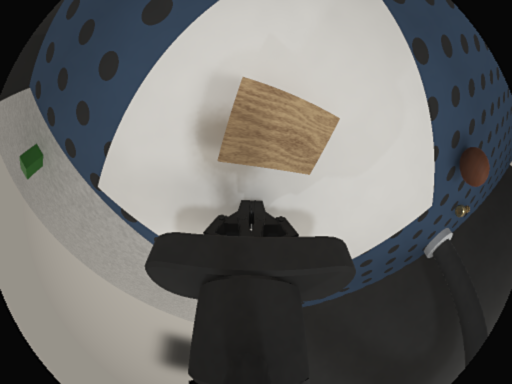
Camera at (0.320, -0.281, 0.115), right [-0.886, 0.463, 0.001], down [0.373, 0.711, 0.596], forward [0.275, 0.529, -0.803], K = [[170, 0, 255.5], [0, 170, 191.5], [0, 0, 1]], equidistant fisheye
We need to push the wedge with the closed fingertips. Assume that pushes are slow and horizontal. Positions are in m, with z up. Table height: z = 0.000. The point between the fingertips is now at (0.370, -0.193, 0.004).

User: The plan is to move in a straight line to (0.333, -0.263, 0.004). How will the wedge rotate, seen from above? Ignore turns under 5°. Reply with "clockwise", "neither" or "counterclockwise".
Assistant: clockwise
